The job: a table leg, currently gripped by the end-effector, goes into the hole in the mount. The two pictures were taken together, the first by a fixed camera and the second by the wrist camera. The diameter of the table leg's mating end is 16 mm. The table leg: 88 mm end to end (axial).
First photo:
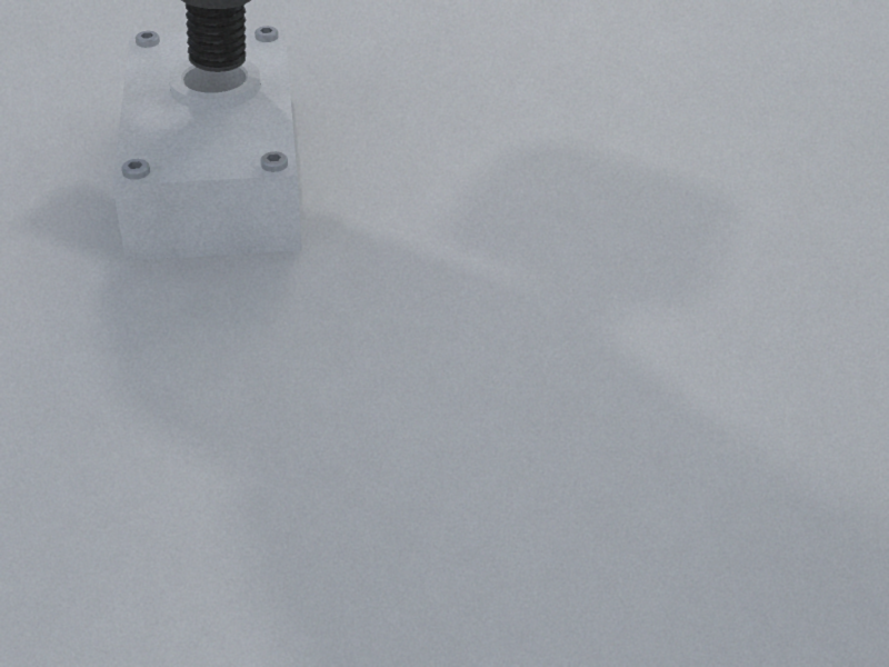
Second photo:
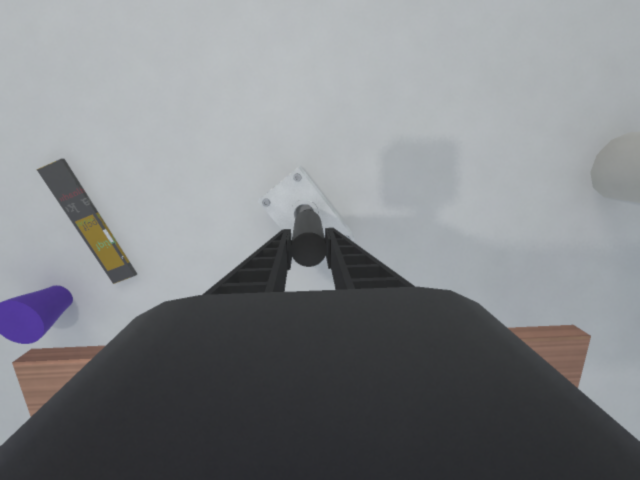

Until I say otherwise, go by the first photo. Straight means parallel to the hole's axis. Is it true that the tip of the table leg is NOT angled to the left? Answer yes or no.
no
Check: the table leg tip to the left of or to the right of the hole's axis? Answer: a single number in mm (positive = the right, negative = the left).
1
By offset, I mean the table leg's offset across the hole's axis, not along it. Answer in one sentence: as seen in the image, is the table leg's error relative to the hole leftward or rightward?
Its error is rightward.
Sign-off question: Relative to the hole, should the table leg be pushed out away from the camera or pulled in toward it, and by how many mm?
Out away from the camera, 3 mm
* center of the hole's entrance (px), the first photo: (214, 76)
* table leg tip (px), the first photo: (217, 59)
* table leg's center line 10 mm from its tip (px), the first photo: (216, 25)
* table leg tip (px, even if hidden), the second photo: (307, 218)
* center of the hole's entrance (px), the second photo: (304, 214)
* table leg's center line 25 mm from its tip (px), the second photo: (307, 225)
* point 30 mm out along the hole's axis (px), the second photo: (302, 223)
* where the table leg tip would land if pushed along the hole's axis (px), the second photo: (308, 216)
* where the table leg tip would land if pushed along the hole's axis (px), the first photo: (219, 81)
